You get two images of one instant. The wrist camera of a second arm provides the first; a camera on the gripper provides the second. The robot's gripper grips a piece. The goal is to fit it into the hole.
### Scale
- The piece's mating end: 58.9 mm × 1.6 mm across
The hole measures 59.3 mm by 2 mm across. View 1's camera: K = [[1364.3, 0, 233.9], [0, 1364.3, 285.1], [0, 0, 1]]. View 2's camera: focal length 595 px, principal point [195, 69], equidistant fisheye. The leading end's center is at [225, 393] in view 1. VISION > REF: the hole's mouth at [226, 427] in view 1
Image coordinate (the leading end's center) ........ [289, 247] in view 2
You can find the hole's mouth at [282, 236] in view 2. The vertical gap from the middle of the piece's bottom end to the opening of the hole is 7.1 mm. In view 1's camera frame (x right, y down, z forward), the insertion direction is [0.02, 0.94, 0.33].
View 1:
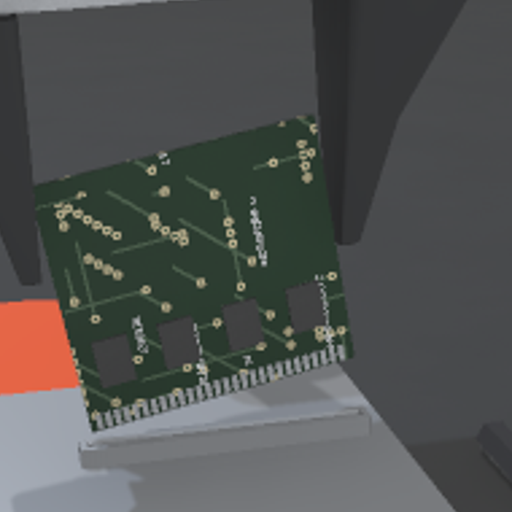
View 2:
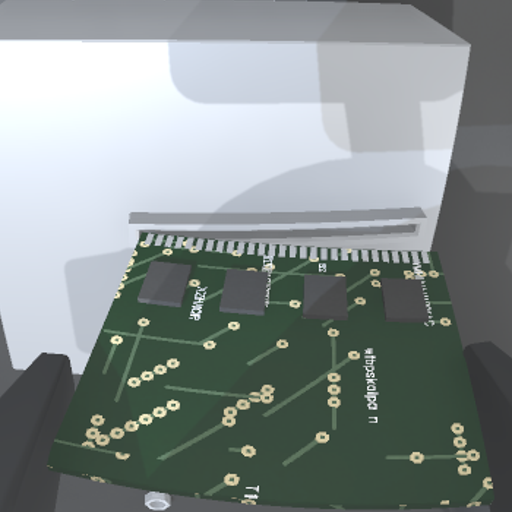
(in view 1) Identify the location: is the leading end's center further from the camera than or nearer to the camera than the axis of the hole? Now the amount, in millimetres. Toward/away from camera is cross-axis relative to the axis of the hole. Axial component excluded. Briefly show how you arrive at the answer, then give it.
View 1: leading end at [225, 393], hole at [226, 427]
View 2: leading end at [289, 247], hole at [282, 236]
Let g be the gap along the axis, d the offset away from view 1's camera, and s the offset to the right in view 1
s ≈ -0.2 mm
In view 1 it looks 7.3 mm out along the axis: 0.9 g + 0.43 d = 7.3
In view 2 it looks 2.6 mm out along the axis: 0.59 g - 0.71 d + 0.38 s = 2.6
Solving: g = 7.1 mm, d = 2.1 mm
Answer: further, 2.1 mm
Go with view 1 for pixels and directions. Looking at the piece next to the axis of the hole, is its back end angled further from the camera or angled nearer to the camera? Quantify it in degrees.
nearer, 4°
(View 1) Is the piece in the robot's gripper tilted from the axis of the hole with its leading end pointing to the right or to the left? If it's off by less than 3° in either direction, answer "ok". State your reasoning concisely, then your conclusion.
Leading end at [225, 393]
50 mm back along its center line: [178, 176]
If it were straight, that would be at [220, 166]
The difference has a component of 41.6 px to the left
At about 4.98 px/mm, that's 41.6 / 4.98 = 8.4 mm
Its back end leans asin(8.4 / 50) = 10° that way, so its leading end points to the right
Answer: right
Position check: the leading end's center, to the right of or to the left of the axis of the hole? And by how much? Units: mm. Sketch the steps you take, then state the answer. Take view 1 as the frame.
Leading end at [225, 393], hole at [226, 427]
Gap along the axis ≈ 7.1 mm
Pushed straight in, it lands at [225, 423]
Its miss has a component of 1.1 px to the left
Scale that way ≈ 4.64 px/mm
Offset = 1.1 / 4.64 = 0.2 mm
Answer: left, 0.2 mm
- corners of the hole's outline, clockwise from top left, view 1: [91, 441], [354, 410], [357, 414], [92, 445]
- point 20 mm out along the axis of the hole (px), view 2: [298, 298]
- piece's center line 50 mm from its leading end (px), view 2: [272, 468]
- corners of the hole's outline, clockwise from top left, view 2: [141, 232], [415, 226], [413, 233], [141, 240]
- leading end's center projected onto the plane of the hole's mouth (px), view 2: [284, 227]
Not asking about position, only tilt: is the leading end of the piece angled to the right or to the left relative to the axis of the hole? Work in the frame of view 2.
right
